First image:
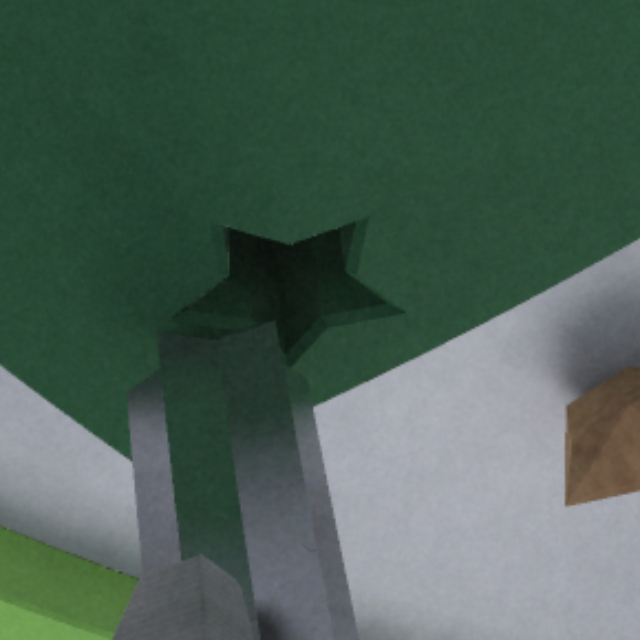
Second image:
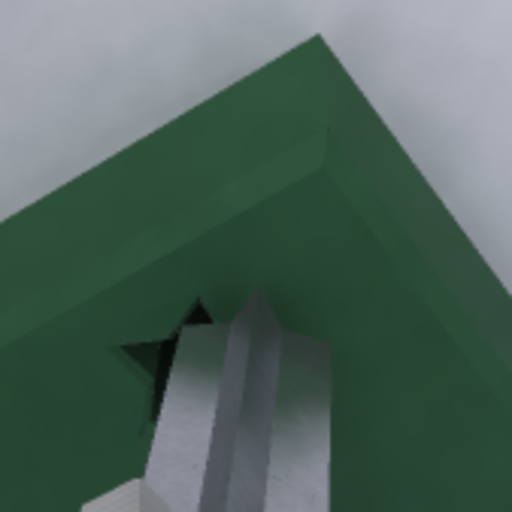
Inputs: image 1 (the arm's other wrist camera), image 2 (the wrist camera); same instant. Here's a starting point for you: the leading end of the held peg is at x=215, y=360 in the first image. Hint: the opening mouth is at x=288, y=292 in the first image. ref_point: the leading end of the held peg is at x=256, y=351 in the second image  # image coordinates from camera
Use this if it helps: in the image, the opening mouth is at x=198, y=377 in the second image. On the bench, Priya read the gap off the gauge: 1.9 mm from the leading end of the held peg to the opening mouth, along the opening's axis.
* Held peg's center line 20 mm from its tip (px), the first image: x=251, y=609
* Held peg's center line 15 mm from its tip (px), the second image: x=237, y=491
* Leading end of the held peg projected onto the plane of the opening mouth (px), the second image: x=256, y=334
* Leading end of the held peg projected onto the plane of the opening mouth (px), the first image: x=214, y=341

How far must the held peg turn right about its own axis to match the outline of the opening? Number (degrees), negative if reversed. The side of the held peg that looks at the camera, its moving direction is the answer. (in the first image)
0

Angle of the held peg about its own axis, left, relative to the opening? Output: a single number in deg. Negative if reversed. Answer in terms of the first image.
0

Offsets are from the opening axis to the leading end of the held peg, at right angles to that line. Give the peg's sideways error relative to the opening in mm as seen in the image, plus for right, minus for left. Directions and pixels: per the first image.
-5 mm

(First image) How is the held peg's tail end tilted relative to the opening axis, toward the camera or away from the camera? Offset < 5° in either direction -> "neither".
Away

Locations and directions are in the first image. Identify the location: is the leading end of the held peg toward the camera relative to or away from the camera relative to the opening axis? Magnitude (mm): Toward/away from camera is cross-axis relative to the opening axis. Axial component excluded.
Away, 5 mm

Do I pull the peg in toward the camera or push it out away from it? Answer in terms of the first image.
Pull it in toward the camera, 5 mm.

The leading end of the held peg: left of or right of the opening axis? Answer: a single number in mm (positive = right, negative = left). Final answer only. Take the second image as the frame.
5

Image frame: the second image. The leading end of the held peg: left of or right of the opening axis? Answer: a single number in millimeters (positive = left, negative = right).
-5
